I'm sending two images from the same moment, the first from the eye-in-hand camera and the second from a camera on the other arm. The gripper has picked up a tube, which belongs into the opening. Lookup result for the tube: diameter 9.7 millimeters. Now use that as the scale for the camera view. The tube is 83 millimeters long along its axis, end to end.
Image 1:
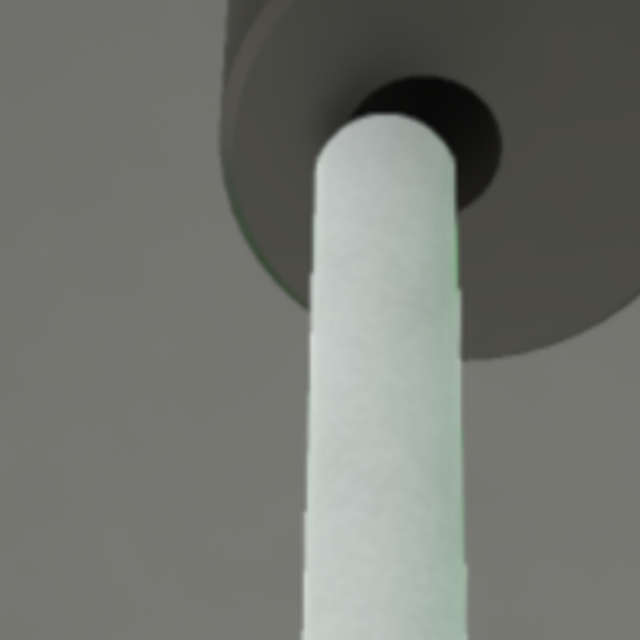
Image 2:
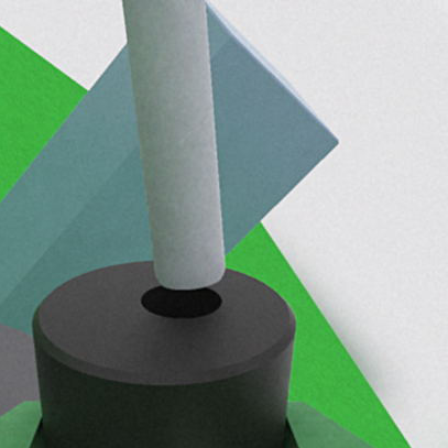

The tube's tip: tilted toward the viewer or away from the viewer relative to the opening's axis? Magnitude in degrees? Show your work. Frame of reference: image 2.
If it were straight, the tube would be seen about 66° from end-on
It's seen about 71° from end-on
Its back end leans 71 - 66 = 5° away from the viewer, so its tip points toward the viewer
Answer: 5° toward
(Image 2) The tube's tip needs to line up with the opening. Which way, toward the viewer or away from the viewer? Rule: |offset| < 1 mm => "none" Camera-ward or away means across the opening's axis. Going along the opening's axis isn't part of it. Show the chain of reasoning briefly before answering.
Image 2: tip at (190, 278), opening at (181, 300)
Image 1: tip at (385, 167), opening at (422, 150)
Let g be the gap along the axis, d the offset away from image 2's camera, and s the offset to the right in image 2
s ≈ 1.3 mm
In image 2 it looks 3.0 mm out along the axis: 0.9 g + 0.43 d = 3.0
In image 1 it looks -2.6 mm across the axis (right is positive): -0.91 d - 0.41 s = -2.6
Solving: g = 2.2 mm, d = 2.3 mm
Answer: toward
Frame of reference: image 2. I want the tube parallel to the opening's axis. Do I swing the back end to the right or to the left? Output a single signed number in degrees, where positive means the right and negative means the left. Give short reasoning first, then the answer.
Tip at (190, 278)
30 mm back along its center line: (167, 38)
If it were straight, that would be at (196, 38)
The difference has a component of 29.1 px to the left
At about 8.52 px/mm, that's 29.1 / 8.52 = 3.4 mm
Its back end leans asin(3.4 / 30) = 7° that way, so its tip points to the right
Answer: 7
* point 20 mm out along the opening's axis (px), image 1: (430, 323)
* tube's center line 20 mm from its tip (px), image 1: (385, 378)
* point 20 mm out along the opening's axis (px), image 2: (183, 151)
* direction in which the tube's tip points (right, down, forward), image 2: [0.11, 0.88, 0.47]
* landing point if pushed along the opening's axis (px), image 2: (190, 293)
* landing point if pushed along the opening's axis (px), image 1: (385, 149)
